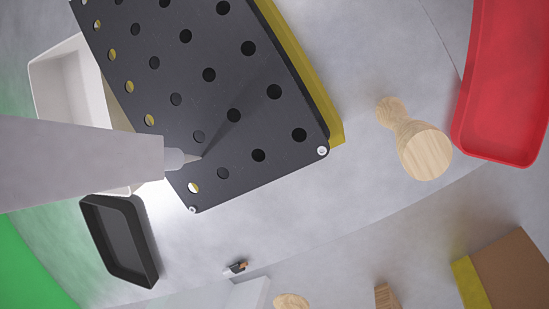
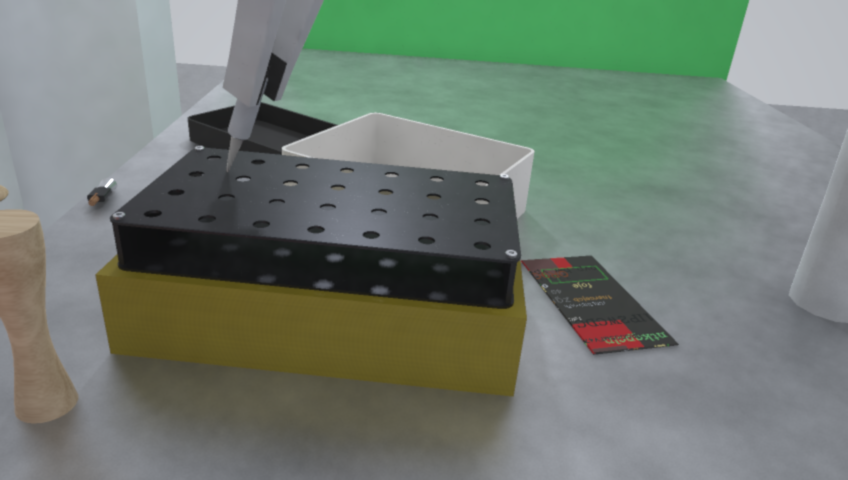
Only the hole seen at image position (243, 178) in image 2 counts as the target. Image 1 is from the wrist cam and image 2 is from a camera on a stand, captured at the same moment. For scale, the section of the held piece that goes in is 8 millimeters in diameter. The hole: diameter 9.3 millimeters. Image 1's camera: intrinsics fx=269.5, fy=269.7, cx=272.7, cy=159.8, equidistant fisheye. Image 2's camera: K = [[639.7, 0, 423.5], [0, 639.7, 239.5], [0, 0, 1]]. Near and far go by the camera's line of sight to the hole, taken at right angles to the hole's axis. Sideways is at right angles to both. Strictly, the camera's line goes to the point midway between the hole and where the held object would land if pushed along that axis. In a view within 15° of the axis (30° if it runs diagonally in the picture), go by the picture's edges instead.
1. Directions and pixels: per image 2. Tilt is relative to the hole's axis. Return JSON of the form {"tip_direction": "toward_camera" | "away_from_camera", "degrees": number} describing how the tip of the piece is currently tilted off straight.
{"tip_direction": "away_from_camera", "degrees": 14}
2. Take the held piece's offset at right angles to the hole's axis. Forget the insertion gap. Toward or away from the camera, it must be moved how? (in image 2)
Toward the camera
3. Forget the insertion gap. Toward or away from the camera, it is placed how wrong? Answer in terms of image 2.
Too far away from the camera
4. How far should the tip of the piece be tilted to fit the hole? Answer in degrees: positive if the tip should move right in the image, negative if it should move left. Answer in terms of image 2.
+17°
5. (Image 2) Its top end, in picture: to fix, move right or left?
left
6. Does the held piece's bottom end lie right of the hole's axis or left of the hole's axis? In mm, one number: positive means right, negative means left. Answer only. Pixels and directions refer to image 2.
-9.3
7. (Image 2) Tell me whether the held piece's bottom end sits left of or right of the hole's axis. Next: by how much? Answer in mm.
Left, 9.3 mm
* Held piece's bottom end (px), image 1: (200, 157)
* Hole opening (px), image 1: (199, 136)
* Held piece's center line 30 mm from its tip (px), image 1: (174, 158)
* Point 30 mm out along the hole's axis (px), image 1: (176, 153)
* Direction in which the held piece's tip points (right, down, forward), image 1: [0.28, -0.03, 0.96]
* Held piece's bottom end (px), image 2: (227, 171)
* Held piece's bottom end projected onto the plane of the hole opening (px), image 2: (227, 171)
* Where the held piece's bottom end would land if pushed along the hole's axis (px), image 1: (201, 157)
